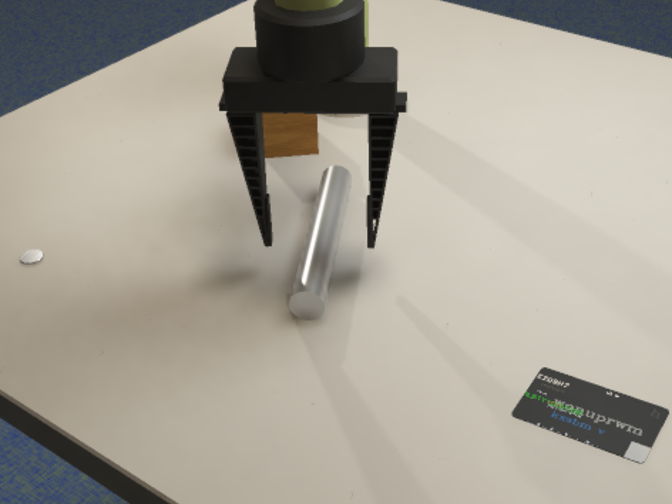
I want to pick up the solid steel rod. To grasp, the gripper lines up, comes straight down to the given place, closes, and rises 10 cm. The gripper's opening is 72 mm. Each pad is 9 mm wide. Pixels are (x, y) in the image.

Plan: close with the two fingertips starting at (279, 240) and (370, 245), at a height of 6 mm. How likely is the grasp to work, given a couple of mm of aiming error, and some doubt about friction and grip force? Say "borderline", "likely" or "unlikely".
likely
